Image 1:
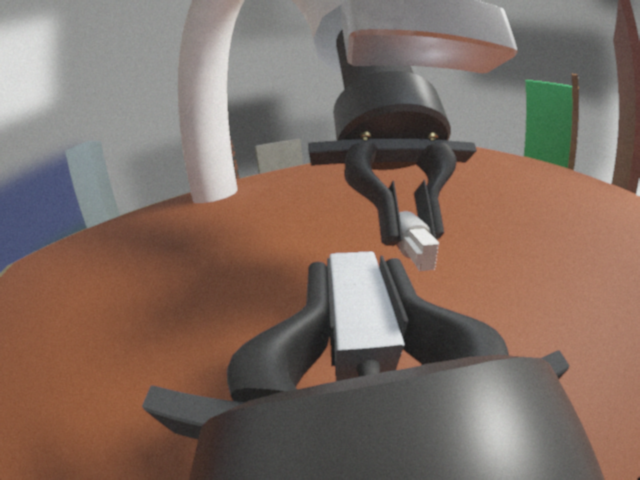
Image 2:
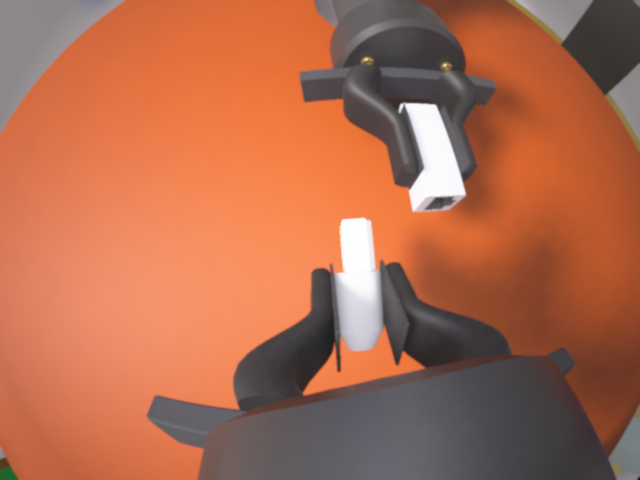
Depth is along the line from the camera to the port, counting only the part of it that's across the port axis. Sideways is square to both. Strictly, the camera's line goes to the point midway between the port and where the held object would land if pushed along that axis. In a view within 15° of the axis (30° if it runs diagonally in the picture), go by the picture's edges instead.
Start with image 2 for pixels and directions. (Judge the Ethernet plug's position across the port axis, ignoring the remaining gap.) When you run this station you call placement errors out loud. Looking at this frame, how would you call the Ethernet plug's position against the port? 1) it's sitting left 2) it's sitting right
1
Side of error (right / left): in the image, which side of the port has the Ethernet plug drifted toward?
Left
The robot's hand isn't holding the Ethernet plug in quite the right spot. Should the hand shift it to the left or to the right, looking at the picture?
It should shift it to the right.
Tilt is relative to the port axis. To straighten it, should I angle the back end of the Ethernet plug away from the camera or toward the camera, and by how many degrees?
Toward the camera, 5 degrees
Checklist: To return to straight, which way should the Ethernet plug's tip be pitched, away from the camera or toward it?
The tip should be pitched 5° away from the camera.
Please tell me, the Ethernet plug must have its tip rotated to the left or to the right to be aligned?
To the left.
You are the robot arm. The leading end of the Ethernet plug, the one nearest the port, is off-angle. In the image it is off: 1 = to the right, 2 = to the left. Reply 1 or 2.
1
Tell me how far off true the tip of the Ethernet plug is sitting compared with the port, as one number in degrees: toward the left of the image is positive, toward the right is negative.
-2°
